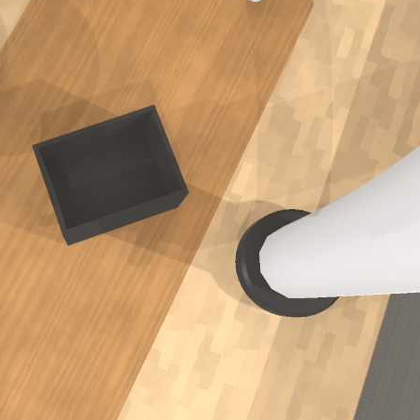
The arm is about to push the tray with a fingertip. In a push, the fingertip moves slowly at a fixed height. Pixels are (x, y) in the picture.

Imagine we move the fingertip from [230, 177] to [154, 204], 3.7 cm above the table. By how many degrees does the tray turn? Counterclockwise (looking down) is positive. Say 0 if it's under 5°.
-17
